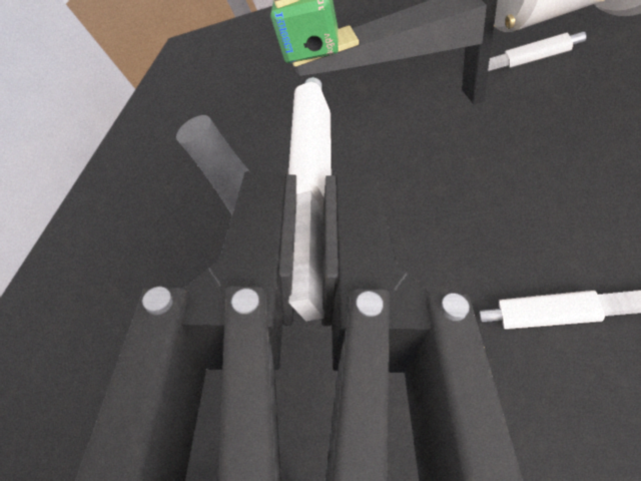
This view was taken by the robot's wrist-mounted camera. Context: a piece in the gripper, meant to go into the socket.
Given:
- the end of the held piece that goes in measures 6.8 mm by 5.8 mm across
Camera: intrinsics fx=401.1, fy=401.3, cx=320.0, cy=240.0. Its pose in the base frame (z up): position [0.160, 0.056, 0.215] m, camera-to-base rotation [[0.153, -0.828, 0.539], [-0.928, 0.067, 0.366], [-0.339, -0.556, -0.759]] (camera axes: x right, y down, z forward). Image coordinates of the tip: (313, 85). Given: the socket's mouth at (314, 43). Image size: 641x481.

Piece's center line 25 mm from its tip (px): (311, 132)
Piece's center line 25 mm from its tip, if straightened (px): (311, 135)
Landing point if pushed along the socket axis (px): (314, 43)
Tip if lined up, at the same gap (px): (313, 85)
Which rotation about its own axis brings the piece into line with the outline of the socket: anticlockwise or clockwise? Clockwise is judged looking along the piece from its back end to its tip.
Clockwise
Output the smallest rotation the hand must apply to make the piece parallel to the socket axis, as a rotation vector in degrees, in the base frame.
[0, -2, -1]
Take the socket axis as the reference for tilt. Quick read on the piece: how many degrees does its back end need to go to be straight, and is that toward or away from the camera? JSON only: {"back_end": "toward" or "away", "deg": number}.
{"back_end": "away", "deg": 2.4}
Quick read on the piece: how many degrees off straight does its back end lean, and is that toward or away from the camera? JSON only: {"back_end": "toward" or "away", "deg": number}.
{"back_end": "toward", "deg": 2.4}
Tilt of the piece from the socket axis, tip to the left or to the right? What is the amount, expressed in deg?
0.2 degrees left
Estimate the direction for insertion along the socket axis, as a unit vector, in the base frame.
[0.99, 0.14, 0.02]
